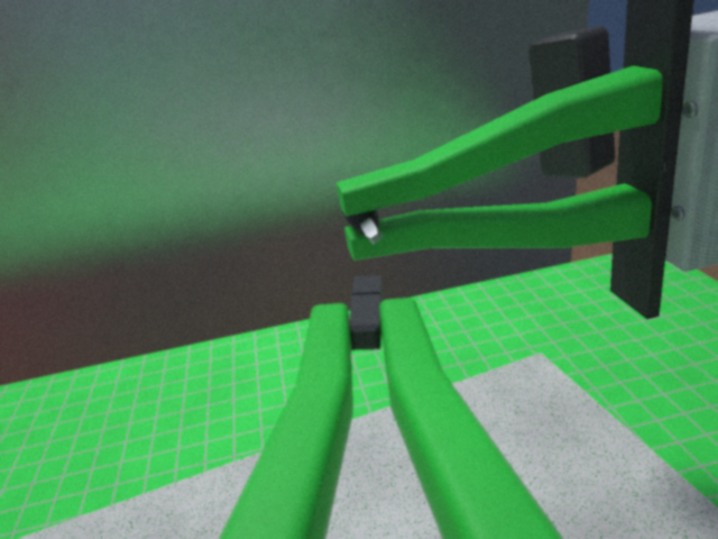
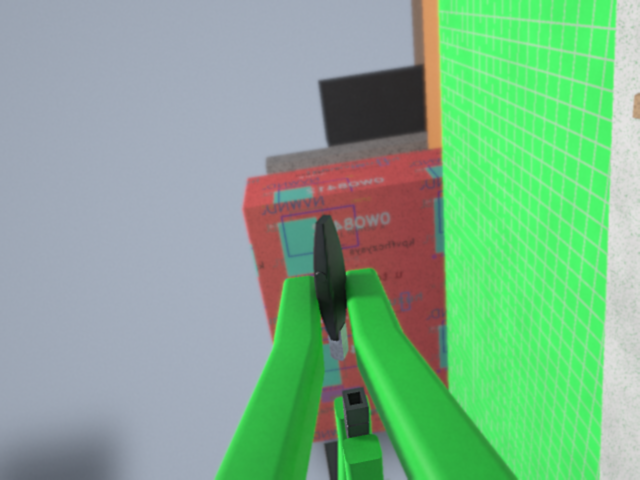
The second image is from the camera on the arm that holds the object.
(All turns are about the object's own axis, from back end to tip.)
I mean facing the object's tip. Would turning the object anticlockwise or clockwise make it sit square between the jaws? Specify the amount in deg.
25.0 deg clockwise
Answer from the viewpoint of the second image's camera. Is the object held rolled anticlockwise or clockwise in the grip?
Clockwise
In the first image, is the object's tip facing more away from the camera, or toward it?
Toward
